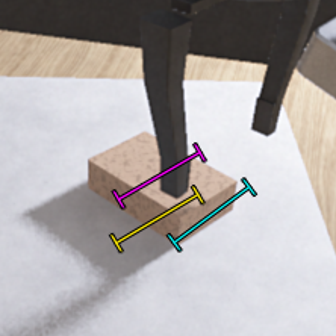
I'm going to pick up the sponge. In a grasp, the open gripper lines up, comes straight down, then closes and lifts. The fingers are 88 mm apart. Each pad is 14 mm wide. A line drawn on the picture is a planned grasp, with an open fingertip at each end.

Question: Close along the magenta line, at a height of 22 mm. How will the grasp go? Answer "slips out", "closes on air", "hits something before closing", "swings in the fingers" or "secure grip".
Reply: secure grip
